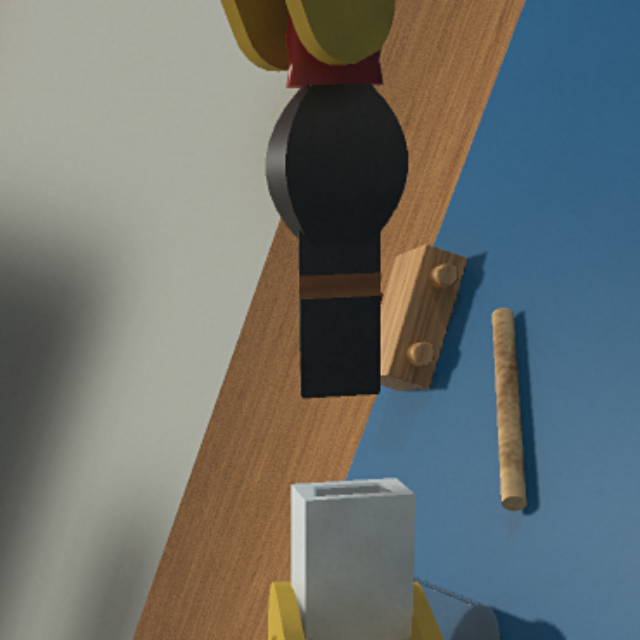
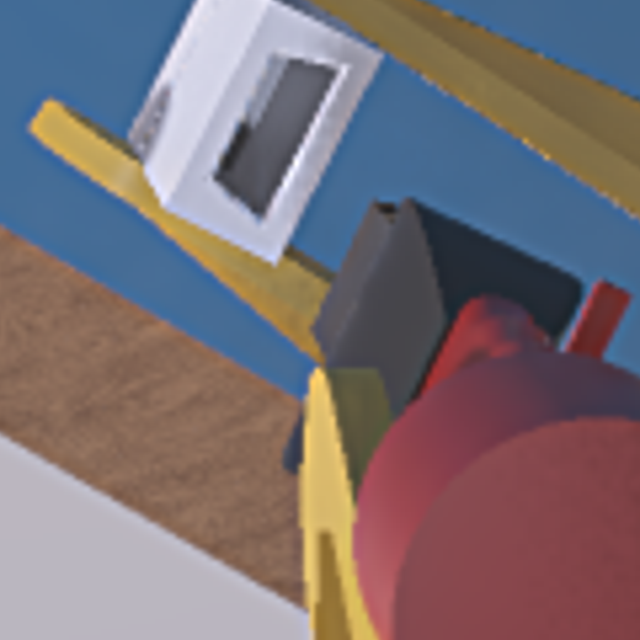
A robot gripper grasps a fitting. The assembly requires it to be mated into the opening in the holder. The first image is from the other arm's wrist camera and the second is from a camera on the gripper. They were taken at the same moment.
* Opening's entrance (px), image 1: [352, 489]
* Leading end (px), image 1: [336, 394]
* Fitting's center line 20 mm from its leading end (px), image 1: [335, 195]
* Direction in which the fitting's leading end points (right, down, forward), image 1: [0.03, 0.99, 0.16]
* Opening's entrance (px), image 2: [273, 131]
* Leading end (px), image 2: [368, 276]
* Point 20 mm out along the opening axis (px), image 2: [326, 197]
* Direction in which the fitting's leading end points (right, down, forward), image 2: [0.00, -0.04, 1.00]
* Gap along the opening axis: 12 mm
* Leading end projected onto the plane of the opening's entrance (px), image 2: [334, 233]
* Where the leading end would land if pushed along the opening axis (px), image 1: [336, 504]

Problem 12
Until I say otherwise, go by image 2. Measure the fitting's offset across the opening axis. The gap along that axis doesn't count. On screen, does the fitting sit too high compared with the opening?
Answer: No

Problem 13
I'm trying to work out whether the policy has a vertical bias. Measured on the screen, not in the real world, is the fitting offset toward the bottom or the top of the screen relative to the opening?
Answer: Bottom

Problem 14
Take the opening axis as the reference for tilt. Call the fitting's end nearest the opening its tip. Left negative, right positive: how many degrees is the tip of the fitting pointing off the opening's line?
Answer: 1.8°

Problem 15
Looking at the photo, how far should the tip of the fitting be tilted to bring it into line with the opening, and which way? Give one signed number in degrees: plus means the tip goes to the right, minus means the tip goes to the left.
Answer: -1.8°

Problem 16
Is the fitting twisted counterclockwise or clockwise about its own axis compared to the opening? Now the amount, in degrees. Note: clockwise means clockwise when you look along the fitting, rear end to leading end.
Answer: 1.6° counterclockwise

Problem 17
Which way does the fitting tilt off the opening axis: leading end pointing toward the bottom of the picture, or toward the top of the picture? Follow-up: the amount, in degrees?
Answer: 0.9° down

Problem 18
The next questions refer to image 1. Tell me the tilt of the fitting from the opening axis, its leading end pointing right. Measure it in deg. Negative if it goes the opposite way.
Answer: 0.6
